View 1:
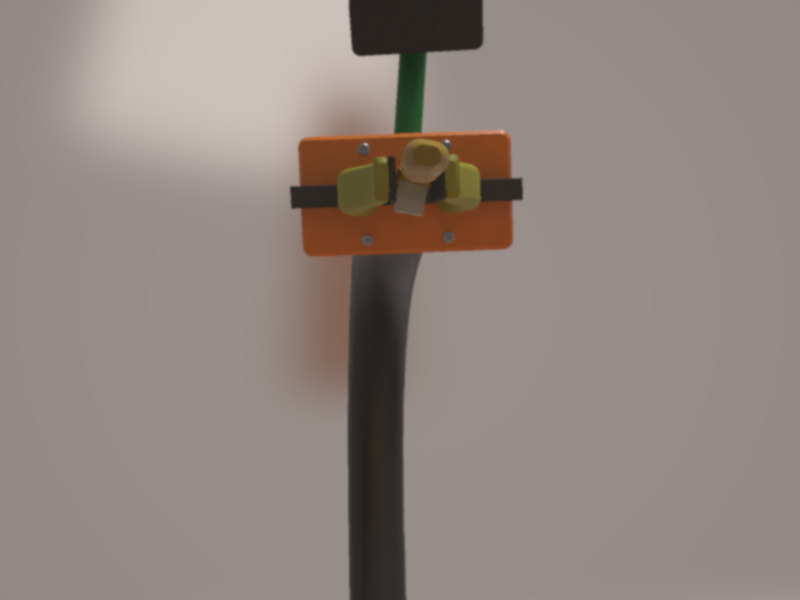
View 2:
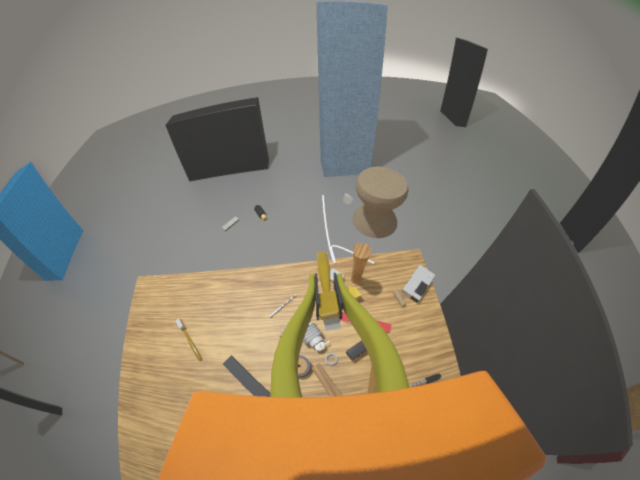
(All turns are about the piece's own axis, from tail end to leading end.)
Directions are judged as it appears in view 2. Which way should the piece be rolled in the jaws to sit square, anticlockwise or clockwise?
clockwise
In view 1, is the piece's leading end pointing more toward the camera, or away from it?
toward
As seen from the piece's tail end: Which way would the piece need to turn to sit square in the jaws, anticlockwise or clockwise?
clockwise
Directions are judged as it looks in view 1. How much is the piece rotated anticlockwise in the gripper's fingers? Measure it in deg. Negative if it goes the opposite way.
-12
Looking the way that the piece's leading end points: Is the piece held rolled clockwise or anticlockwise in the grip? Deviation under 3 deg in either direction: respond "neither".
anticlockwise
